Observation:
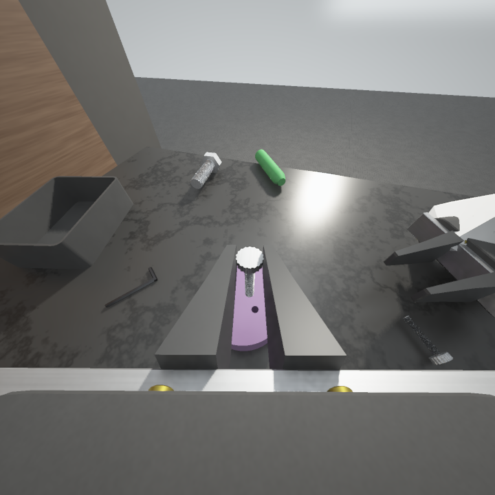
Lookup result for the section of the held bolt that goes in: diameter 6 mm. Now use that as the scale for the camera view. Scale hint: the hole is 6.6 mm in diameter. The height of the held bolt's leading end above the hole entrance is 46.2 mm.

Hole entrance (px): [255, 309]
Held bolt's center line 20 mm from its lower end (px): [249, 276]
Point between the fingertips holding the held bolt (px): [249, 257]
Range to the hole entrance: 17.1 cm
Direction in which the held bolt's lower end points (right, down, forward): [0.00, 0.67, 0.74]
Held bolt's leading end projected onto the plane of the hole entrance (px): [250, 315]
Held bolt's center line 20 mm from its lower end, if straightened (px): [248, 279]
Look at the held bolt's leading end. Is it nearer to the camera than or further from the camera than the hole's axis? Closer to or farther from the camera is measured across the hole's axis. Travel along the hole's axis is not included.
Nearer
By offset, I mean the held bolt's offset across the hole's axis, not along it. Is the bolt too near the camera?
Yes
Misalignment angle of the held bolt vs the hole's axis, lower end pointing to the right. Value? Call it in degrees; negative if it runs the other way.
-1
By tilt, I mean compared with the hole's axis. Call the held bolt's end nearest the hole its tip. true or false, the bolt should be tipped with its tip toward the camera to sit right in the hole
false
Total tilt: 5°
